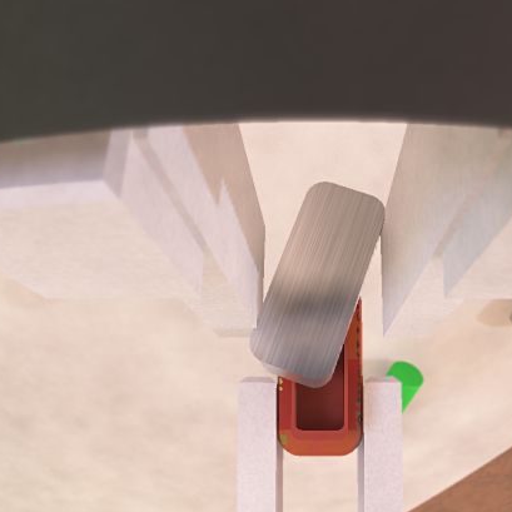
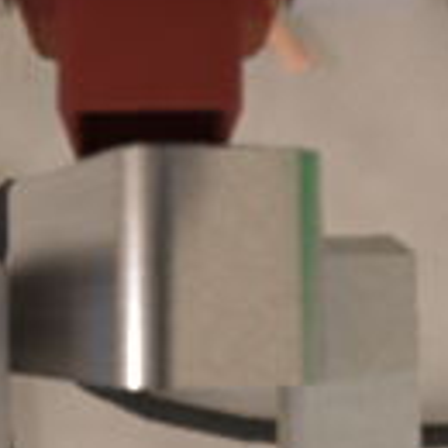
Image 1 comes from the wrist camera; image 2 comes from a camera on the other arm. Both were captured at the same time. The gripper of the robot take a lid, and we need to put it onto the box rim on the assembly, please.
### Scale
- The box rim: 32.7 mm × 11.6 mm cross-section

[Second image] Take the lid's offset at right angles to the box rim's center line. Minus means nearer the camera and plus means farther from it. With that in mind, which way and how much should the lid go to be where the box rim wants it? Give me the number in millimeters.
-13.3 mm
